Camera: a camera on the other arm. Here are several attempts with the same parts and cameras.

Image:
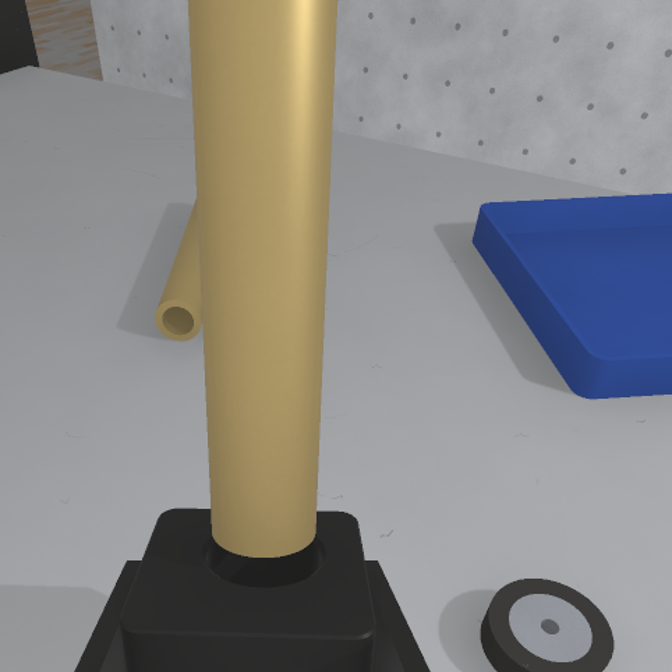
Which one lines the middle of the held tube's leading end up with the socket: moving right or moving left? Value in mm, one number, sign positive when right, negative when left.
0.0
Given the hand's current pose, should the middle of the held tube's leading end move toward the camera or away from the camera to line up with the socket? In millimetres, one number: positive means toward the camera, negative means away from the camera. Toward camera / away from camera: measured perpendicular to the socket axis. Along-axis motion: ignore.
0.0
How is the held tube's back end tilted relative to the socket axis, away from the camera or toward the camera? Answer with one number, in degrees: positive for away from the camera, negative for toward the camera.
0
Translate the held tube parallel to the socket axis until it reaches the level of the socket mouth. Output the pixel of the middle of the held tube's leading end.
[263, 551]

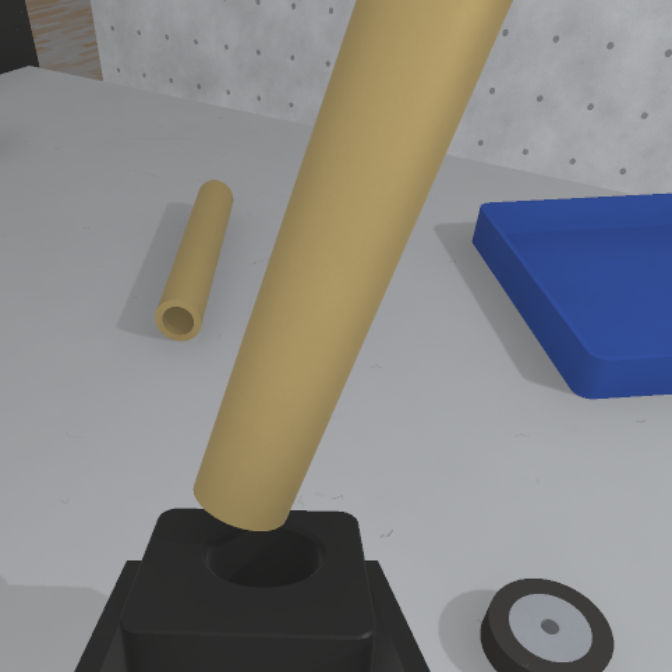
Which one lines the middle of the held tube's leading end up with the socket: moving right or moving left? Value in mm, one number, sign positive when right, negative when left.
4.7
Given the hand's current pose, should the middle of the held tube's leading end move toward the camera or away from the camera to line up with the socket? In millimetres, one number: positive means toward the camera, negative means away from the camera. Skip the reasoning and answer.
8.9
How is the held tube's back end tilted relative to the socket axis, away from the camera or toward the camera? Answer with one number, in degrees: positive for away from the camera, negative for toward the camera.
-4
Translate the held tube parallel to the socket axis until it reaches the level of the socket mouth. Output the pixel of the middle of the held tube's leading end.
[241, 530]

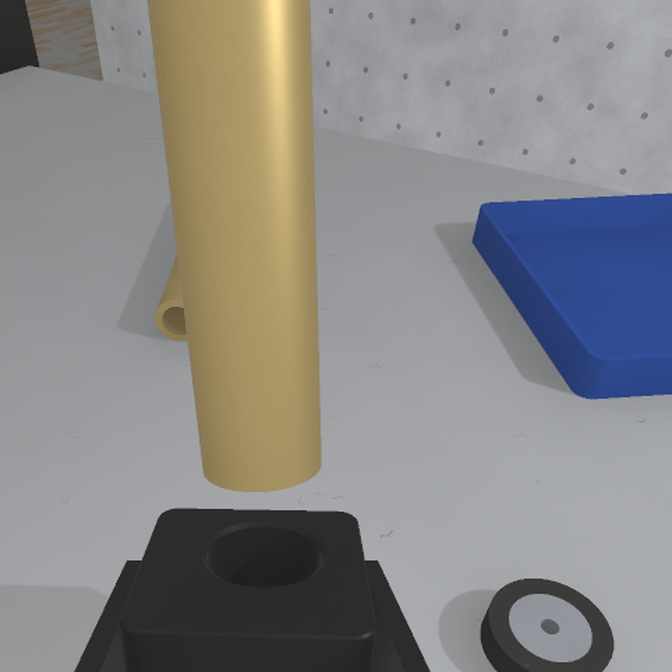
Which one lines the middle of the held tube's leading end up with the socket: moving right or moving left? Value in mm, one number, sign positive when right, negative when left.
0.3
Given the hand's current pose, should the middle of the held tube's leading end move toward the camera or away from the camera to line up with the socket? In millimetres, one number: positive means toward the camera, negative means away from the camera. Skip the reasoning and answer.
-8.8
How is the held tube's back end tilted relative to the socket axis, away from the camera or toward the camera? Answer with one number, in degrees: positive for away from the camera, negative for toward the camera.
0
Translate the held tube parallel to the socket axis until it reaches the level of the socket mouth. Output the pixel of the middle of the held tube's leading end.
[262, 575]

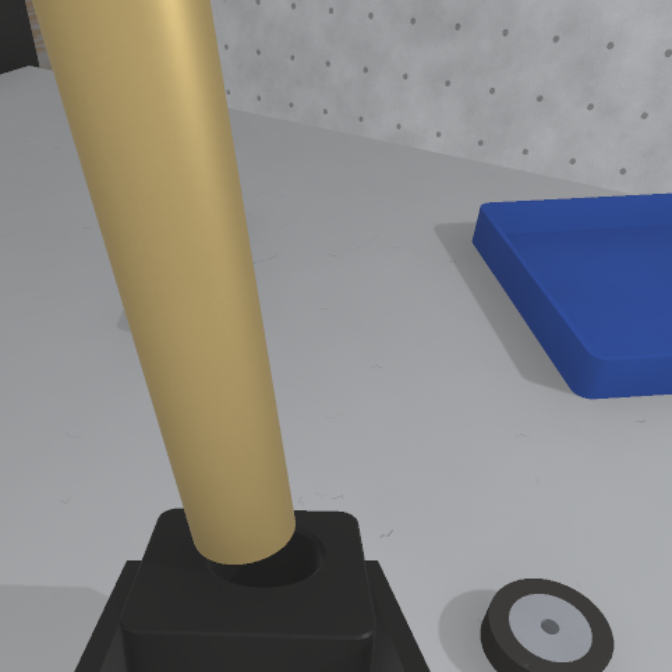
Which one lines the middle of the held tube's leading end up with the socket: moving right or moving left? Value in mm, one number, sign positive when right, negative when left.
4.0
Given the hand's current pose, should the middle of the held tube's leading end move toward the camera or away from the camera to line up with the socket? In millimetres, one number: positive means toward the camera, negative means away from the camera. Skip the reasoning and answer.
0.0
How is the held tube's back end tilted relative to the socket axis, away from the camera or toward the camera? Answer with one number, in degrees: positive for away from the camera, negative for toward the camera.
-11
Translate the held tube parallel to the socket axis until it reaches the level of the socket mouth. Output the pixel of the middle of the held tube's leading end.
[244, 551]

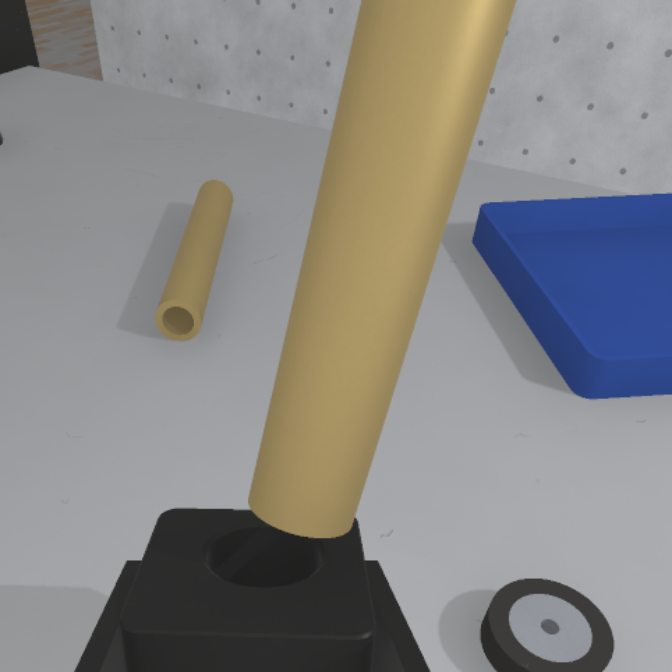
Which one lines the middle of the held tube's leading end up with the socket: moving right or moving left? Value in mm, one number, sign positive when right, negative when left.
-7.2
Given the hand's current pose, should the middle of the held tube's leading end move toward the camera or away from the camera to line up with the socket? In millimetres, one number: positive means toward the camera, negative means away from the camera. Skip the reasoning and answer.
-1.3
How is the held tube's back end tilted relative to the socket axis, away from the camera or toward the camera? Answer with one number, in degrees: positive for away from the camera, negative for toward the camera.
2
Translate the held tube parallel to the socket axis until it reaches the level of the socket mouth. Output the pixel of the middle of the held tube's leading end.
[298, 555]
